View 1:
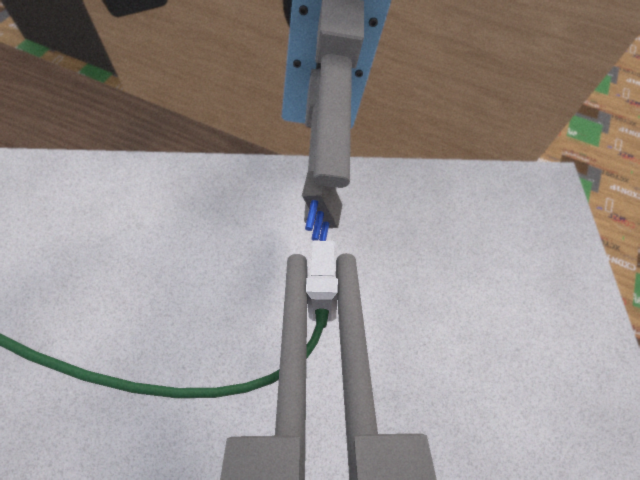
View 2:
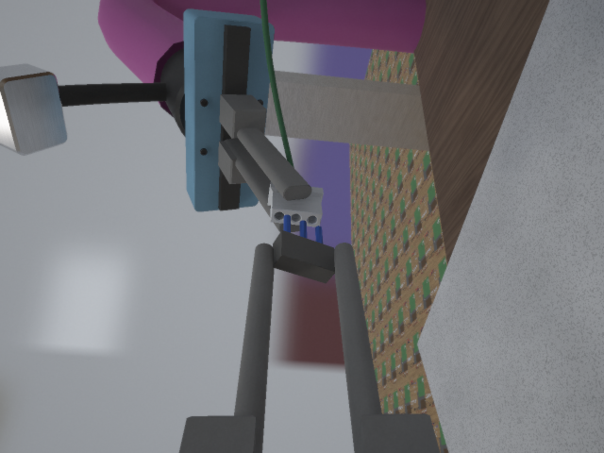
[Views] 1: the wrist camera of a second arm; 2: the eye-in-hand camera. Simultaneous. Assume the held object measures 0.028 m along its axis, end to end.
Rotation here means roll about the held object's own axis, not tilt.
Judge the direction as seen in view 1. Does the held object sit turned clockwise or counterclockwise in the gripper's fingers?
counterclockwise

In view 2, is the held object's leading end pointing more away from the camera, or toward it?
away
